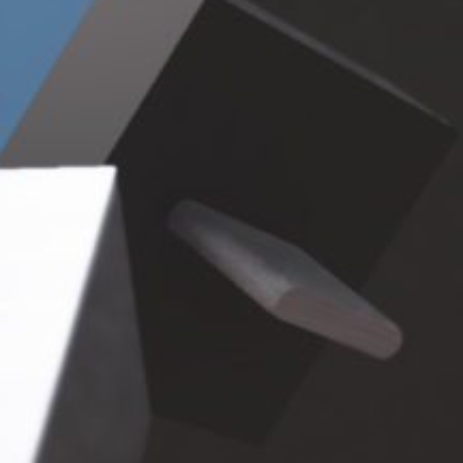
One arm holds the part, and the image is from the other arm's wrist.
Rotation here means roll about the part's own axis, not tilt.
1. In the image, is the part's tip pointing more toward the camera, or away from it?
Toward

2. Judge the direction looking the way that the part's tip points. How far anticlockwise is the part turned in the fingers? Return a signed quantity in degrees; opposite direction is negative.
28

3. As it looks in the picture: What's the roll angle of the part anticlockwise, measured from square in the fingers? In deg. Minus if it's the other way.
-28

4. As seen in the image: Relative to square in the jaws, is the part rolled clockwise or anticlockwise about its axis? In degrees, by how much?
28° clockwise
